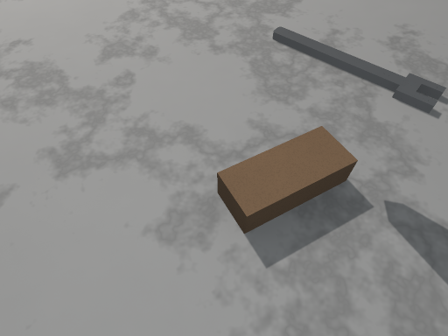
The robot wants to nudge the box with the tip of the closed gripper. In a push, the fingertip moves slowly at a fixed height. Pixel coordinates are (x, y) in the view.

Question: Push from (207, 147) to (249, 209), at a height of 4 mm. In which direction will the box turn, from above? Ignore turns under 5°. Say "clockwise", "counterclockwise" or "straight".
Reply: counterclockwise

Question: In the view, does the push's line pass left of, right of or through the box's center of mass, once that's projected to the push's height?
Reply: Left of it

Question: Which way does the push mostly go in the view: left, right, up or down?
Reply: down
